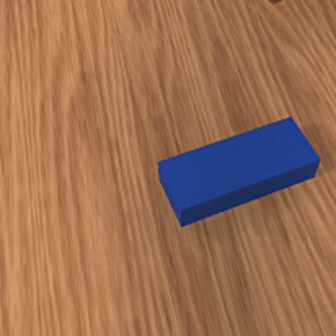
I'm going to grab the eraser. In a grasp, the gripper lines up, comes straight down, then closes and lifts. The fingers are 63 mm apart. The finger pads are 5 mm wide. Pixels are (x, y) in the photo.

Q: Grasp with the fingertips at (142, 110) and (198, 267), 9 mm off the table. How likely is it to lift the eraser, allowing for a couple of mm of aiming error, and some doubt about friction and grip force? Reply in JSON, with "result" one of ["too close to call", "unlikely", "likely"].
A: {"result": "too close to call"}
